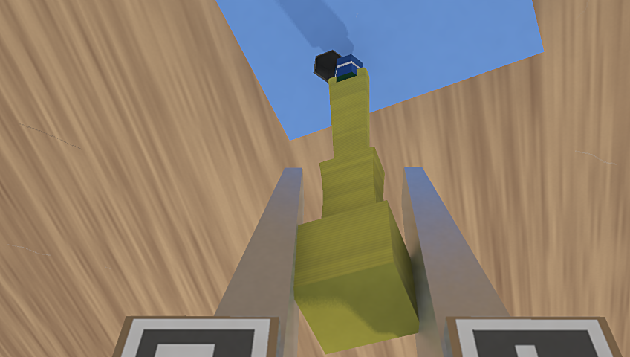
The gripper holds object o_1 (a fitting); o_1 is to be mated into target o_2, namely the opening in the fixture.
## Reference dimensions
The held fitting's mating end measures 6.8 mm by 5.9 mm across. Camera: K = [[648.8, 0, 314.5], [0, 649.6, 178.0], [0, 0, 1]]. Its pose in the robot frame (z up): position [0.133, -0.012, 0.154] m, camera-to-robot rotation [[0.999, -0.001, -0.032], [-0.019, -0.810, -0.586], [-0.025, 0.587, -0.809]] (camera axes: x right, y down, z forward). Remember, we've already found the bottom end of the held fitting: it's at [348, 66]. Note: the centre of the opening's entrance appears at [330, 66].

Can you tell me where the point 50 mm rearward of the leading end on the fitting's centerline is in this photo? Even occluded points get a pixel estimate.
[353, 199]
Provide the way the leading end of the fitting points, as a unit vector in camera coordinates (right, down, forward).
[0.03, -0.58, 0.81]
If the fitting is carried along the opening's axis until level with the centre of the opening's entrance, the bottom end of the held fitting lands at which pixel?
[348, 59]
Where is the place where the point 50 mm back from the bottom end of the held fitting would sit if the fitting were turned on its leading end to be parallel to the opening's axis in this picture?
[353, 200]
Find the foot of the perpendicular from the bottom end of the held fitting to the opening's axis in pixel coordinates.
[330, 73]
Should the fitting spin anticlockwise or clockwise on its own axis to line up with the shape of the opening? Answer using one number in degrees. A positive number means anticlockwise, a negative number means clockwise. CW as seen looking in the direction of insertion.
+2
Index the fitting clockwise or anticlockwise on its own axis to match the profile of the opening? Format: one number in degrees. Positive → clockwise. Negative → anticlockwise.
-2
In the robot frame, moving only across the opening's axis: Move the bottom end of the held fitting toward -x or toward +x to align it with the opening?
-x
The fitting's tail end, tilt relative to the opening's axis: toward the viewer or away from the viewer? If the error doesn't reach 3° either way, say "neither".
neither
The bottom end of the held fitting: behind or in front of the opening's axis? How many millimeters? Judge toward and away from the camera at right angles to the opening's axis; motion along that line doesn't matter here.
In front, 1.7 mm
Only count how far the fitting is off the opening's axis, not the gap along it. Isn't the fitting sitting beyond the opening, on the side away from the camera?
No
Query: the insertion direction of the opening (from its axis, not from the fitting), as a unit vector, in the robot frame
[0.00, 0.00, -1.00]
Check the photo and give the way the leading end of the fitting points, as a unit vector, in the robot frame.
[0.00, 0.00, -1.00]
